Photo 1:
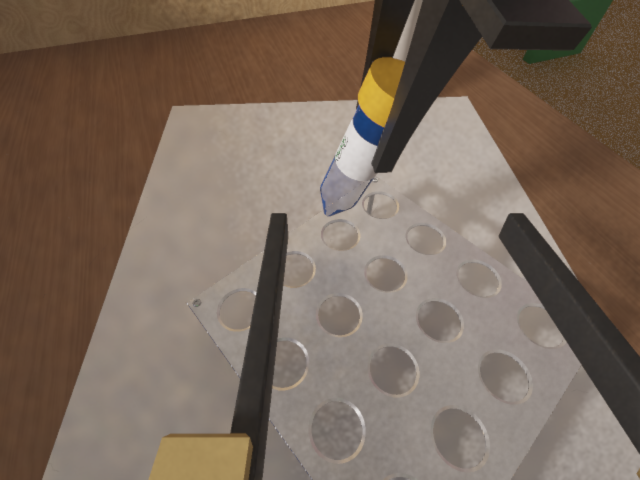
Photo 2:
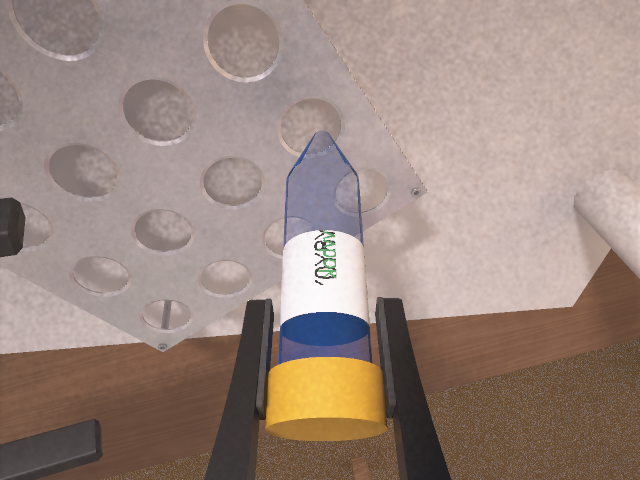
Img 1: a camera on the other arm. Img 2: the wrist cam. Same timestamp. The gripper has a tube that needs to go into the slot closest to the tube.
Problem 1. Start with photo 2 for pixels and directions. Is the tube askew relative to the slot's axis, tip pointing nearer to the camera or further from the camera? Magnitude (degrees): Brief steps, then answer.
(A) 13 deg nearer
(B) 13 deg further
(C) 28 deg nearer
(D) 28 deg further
Tip at (321, 136)
50 mm back along its center line: (323, 240)
If it were straight, that would be at (346, 212)
The difference has a component of 24.6 px further from the camera
At about 2.26 px/mm, that's 24.6 / 2.26 = 10.9 mm
Its back end leans asin(10.9 / 50) = 13° that way, so its tip points nearer to the camera
Final answer: A
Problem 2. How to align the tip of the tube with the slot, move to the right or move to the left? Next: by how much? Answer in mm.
Left, 3.2 mm
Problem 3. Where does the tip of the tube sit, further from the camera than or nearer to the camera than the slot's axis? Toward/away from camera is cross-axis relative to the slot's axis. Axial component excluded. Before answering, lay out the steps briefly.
Photo 2: tip at (321, 136), slot at (311, 128)
Photo 1: tip at (328, 212), slot at (340, 234)
Let g be the gap along the axis, d the offset away from photo 2's camera, and s the offset to the right in photo 2
s ≈ 3.2 mm
In photo 2 it looks 4.3 mm out along the axis: 0.48 g + 0.88 d - 0.01 s = 4.3
In photo 1 it looks -10.6 mm across the axis (right is positive): 0.87 d - 0.5 s = -10.6
Solving: g = 28.0 mm, d = -10.3 mm
Final answer: Nearer
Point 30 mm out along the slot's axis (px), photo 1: (342, 209)
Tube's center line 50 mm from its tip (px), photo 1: (353, 168)
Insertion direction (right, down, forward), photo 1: [0.00, 0.60, 0.80]
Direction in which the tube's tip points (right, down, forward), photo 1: [-0.28, 0.49, 0.83]
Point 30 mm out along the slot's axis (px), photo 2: (321, 162)
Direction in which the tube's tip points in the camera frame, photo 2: [-0.01, -0.84, 0.55]
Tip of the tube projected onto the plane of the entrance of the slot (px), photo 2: (312, 106)
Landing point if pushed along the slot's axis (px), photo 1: (327, 235)
